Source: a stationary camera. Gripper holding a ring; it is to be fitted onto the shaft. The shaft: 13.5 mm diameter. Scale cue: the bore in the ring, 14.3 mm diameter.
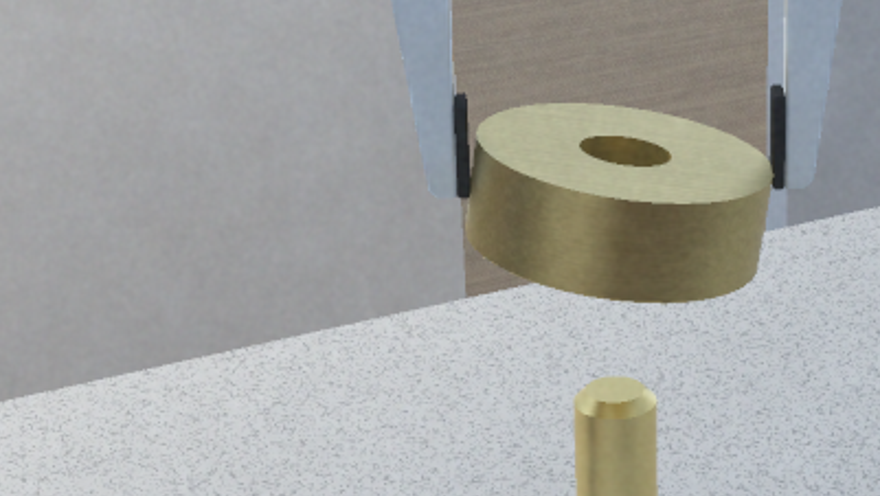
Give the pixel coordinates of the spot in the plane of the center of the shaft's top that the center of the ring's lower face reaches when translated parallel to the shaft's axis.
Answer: [614, 394]

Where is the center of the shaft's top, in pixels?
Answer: [614, 389]

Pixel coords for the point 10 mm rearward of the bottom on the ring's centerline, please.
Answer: [620, 186]

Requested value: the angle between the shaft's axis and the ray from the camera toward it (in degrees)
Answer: 63

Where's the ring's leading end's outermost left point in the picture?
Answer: [465, 228]

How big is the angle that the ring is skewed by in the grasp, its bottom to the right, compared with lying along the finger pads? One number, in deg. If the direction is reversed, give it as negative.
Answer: -9

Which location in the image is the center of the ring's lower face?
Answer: [611, 247]

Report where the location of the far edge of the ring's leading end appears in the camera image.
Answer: [609, 198]

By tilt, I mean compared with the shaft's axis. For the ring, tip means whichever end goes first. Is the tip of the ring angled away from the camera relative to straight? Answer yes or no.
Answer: no

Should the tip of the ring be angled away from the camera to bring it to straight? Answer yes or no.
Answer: yes

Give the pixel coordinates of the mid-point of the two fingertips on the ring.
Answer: [621, 187]

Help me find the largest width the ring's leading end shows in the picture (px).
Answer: 294

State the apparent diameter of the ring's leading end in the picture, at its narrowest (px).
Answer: 100
